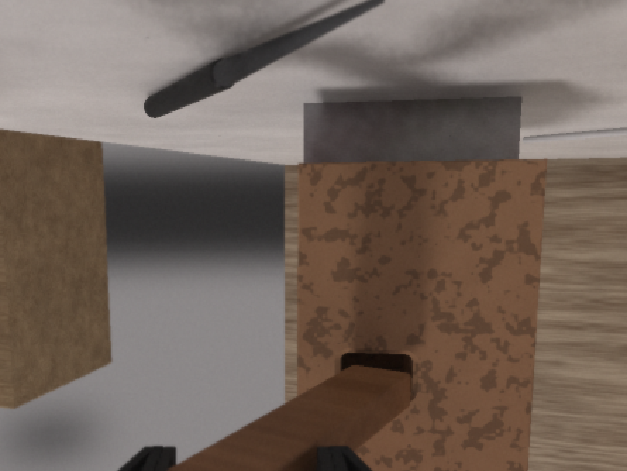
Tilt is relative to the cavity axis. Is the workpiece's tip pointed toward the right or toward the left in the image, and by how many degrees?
Toward the right, 24.1°

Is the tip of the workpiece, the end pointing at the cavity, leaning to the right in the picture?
Yes

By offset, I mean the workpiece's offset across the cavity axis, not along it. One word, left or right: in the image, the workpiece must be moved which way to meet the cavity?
left

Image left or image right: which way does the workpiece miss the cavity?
Image right

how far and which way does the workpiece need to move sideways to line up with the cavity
1.0 mm left

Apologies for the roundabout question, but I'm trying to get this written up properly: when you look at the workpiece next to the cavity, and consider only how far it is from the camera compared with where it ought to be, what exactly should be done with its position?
Move it closer to the camera

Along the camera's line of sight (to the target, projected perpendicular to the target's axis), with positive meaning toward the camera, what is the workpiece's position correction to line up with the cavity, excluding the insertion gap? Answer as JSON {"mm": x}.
{"mm": 1.5}

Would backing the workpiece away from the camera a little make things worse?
Yes
